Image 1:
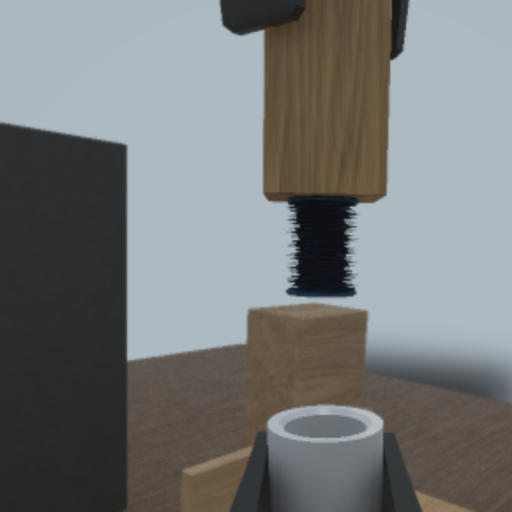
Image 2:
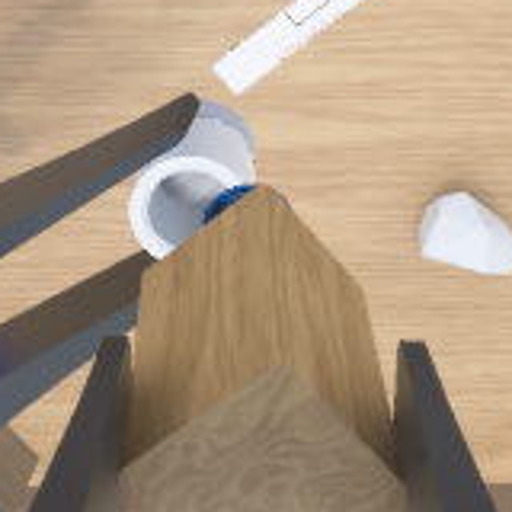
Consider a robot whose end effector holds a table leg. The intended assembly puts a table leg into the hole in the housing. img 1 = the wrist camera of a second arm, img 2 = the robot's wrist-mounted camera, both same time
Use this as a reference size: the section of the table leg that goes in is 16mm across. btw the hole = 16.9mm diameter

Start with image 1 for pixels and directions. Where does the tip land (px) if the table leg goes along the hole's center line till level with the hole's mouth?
(322, 401)
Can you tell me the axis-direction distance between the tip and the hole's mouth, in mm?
24.2 mm
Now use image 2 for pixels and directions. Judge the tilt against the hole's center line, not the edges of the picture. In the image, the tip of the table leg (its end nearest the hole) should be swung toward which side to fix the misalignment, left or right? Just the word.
right
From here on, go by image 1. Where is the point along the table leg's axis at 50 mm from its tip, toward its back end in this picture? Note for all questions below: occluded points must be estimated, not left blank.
(325, 51)
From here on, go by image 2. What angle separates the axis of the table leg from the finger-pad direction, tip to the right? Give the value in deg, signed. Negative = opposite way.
-2
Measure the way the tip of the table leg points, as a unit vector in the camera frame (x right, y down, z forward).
[0.01, -0.40, 0.92]
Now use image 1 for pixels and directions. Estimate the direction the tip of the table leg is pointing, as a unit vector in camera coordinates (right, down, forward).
[-0.01, 0.99, 0.16]
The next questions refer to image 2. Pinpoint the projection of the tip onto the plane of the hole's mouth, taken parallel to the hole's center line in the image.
(251, 168)
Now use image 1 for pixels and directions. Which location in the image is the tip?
(321, 294)
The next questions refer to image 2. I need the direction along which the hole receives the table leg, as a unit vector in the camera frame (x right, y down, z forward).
[0.05, -0.39, 0.92]
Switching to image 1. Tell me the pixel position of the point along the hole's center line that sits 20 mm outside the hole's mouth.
(324, 324)
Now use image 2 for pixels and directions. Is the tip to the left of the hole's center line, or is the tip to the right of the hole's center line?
Right
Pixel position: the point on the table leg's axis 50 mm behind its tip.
(260, 402)
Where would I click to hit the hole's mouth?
(191, 213)
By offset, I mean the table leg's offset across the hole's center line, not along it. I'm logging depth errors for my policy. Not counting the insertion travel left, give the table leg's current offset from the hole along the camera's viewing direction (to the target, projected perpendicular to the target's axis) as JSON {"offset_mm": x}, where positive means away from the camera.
{"offset_mm": -10.5}
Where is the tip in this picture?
(249, 225)
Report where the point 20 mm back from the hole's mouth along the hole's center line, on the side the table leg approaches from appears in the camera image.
(183, 262)
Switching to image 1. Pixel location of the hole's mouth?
(325, 422)
